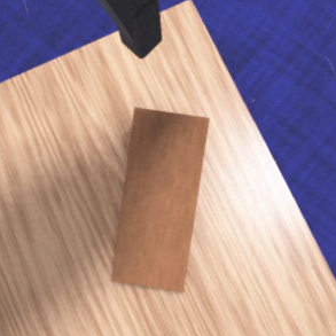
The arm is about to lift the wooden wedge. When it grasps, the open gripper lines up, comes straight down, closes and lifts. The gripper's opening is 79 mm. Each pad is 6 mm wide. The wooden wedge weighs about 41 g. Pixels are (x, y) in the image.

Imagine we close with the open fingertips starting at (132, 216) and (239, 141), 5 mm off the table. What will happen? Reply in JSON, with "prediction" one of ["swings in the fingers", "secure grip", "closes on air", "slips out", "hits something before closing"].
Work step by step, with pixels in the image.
Way in: a finger hits the wooden wedge at (126, 211).
Answer: {"prediction": "hits something before closing"}
